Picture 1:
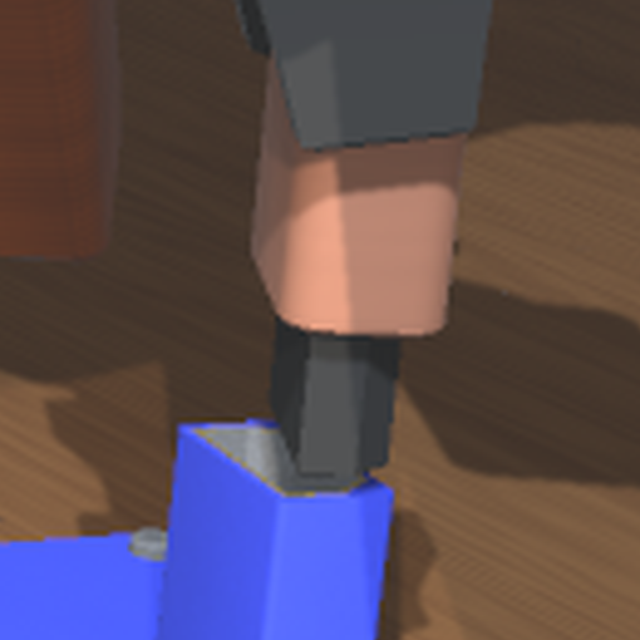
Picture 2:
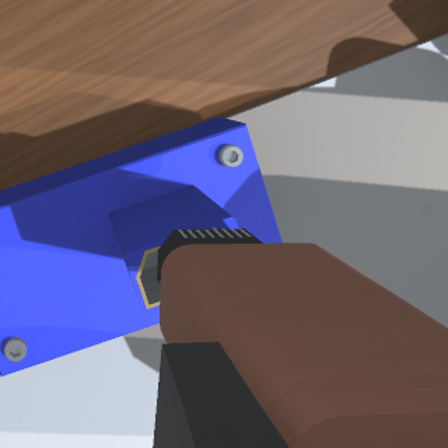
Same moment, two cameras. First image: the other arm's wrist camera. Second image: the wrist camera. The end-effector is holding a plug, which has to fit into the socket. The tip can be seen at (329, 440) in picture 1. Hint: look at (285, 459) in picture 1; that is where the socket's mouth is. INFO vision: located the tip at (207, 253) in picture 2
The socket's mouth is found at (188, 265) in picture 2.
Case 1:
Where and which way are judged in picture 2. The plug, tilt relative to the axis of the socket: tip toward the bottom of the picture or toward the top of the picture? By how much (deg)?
Up, 1°
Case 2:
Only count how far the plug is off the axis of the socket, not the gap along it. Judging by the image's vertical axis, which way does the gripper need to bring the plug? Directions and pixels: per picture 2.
Down
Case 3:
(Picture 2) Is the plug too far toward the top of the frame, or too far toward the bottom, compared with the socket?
Too far toward the top
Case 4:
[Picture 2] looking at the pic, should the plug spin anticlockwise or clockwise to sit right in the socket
anticlockwise
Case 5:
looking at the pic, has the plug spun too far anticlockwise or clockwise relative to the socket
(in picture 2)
clockwise
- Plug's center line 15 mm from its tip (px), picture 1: (346, 276)
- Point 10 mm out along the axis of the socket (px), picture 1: (298, 349)
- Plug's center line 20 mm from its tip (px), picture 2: (267, 318)
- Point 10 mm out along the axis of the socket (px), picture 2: (207, 292)
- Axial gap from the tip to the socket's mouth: 2.7 mm
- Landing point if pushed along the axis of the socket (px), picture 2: (202, 247)
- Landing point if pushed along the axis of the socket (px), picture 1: (325, 470)
